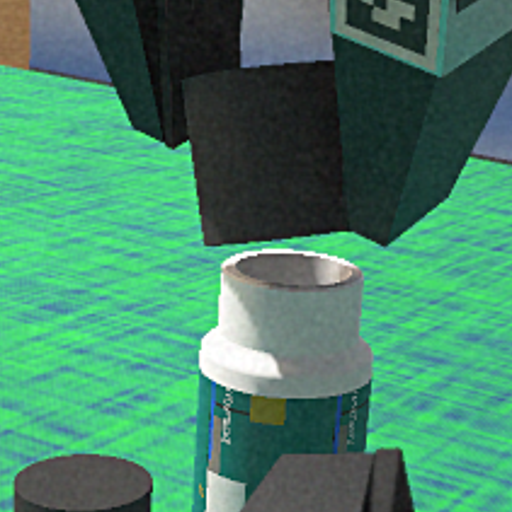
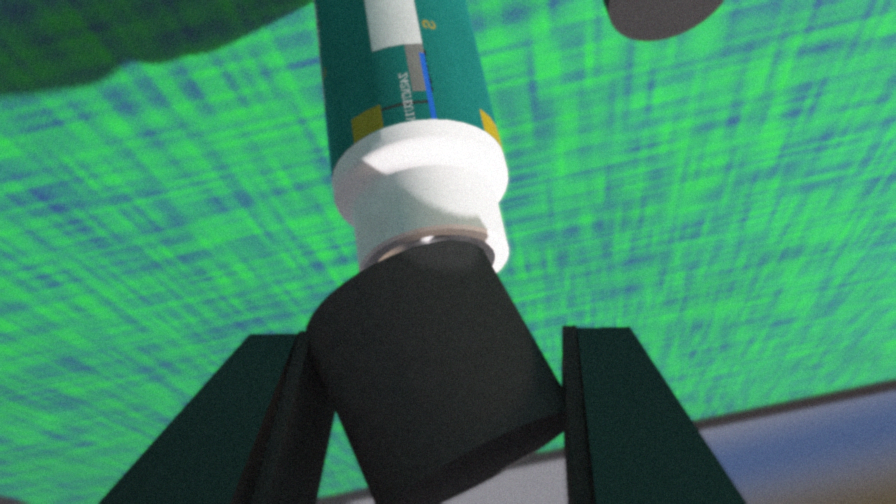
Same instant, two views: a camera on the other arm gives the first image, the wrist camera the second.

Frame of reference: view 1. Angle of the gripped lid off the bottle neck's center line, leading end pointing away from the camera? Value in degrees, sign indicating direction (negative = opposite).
-13
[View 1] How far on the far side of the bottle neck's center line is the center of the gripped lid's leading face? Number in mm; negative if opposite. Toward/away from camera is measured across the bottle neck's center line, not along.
-10.2
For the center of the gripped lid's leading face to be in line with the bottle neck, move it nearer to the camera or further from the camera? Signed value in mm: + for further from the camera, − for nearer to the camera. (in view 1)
+10.2
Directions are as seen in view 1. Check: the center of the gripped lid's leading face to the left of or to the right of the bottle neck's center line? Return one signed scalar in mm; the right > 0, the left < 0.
-0.5
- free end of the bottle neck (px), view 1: (293, 268)
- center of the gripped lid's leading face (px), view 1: (292, 235)
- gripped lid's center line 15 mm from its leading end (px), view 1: (280, 139)
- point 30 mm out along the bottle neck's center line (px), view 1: (306, 88)
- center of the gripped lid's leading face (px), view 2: (398, 298)
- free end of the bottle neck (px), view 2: (435, 267)
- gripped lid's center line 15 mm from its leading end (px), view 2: (445, 393)
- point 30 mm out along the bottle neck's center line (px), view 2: (468, 460)
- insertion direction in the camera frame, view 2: [-0.16, -0.86, 0.49]
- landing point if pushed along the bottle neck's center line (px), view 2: (390, 247)
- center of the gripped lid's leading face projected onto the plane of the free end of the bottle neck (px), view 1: (289, 286)
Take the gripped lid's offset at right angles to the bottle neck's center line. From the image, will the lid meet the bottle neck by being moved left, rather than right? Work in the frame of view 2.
No
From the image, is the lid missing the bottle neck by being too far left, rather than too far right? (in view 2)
Yes
